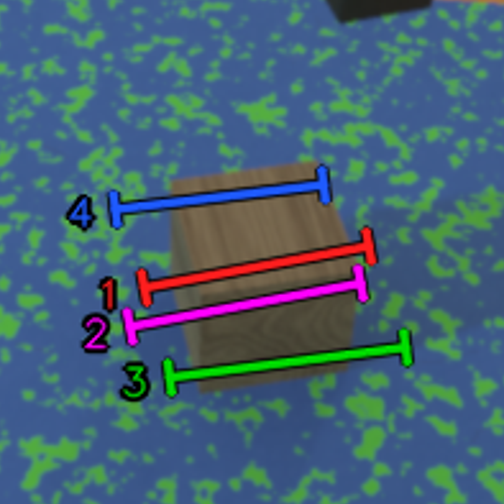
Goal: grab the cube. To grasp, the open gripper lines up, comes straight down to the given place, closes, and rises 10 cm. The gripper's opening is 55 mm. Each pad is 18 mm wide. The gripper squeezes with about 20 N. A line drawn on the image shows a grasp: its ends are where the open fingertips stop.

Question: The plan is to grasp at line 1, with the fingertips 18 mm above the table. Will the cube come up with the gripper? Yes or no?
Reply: Yes
